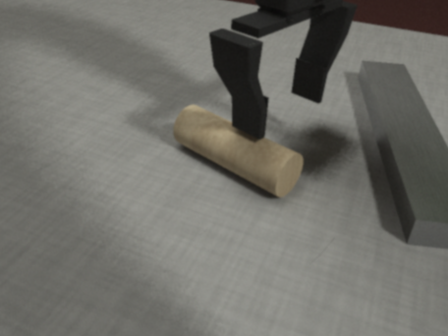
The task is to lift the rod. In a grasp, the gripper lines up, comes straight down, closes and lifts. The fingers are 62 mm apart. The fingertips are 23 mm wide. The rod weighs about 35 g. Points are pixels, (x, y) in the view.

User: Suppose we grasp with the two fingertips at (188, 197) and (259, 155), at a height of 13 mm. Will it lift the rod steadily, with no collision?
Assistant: No
